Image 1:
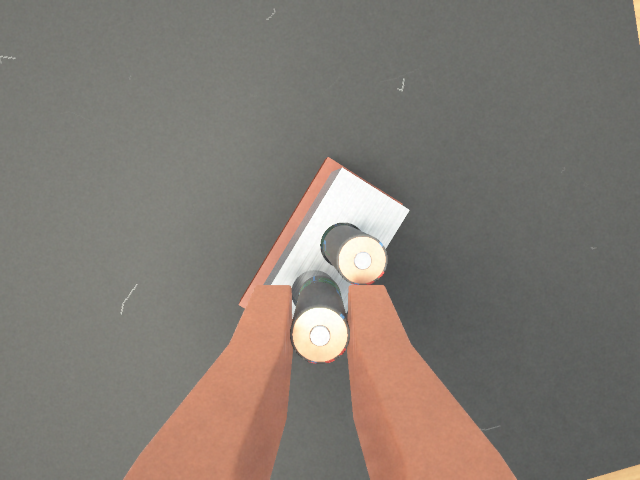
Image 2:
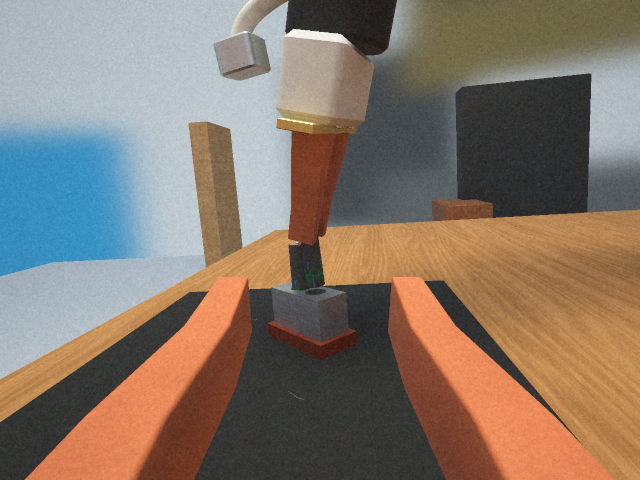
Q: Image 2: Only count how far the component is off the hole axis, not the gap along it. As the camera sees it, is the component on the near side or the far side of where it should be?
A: the far side

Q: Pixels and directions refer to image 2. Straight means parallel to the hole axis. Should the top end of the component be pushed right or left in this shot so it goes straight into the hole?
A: Right.

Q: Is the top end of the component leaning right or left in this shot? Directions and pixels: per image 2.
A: Left.

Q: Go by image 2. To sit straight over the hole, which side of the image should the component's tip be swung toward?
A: Left

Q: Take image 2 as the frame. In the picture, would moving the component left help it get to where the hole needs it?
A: Yes

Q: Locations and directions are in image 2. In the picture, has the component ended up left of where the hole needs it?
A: No

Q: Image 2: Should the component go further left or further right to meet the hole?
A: left

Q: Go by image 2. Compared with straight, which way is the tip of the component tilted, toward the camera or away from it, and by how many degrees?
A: Away from the camera, 4°

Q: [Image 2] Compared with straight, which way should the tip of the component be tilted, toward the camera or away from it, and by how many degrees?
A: Toward the camera, 4°
